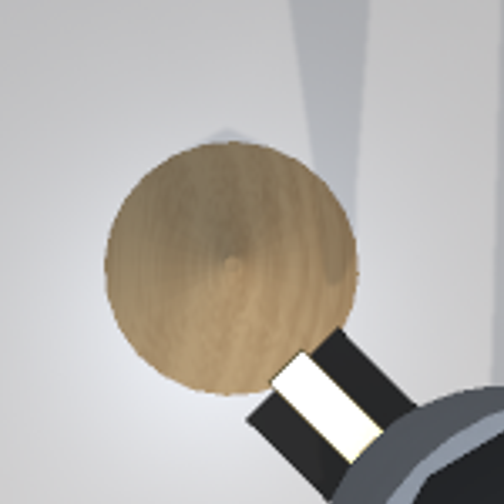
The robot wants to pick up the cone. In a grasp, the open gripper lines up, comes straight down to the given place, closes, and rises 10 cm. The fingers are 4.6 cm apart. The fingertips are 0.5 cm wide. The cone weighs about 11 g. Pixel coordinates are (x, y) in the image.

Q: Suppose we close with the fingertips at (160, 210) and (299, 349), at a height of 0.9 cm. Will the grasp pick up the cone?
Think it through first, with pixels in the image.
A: Way in: clear.
The fingers overlap it by 0.9 cm from their tips.
They meet a corner or a slope.
That's too steep for friction to hold.
Answer: No
